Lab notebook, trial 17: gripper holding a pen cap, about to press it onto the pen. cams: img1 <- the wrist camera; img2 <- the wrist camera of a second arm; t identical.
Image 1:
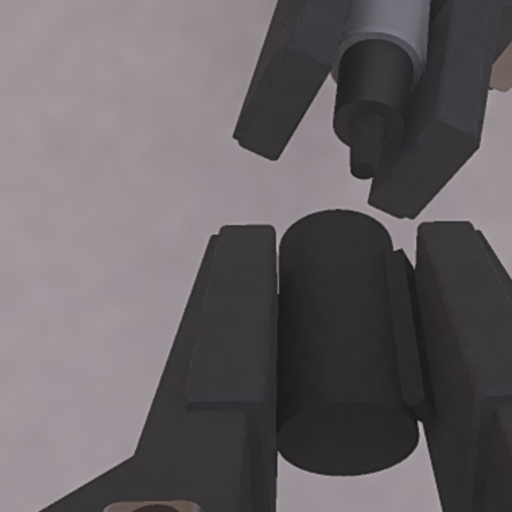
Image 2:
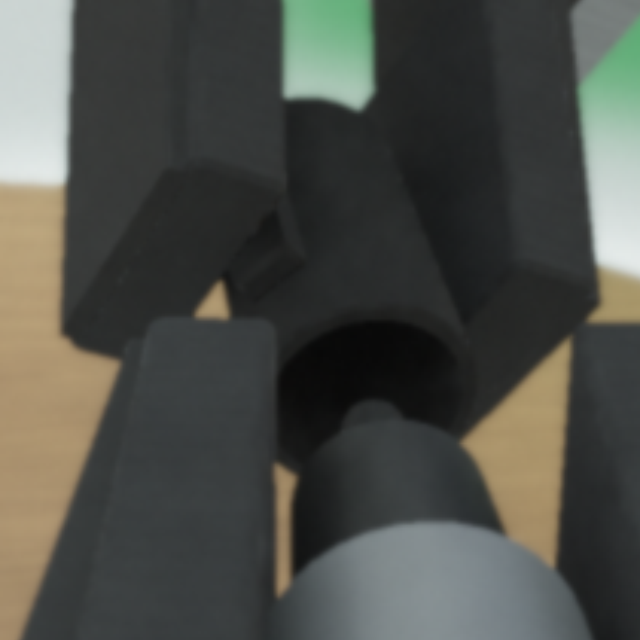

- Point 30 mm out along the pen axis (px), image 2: [334, 238]
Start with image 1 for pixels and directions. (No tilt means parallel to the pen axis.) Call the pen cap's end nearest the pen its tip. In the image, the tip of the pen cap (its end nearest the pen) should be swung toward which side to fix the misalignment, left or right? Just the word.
right
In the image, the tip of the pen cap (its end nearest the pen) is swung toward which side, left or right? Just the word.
left
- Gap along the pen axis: 12 mm
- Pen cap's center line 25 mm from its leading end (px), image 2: [307, 210]
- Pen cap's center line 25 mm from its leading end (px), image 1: [345, 405]
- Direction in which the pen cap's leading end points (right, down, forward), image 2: [0.18, 0.54, -0.82]
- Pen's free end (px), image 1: [362, 171]
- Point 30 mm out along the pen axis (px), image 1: [338, 352]
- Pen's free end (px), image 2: [372, 427]
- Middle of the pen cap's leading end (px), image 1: [335, 248]
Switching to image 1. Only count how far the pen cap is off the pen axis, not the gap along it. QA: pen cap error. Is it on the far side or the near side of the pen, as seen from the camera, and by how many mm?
Far side, 4 mm
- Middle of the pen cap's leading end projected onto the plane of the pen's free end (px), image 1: [345, 186]
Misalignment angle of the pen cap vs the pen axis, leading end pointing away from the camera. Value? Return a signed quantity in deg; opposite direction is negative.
8
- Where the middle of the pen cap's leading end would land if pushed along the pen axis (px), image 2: [384, 490]
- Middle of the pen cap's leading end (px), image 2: [366, 400]
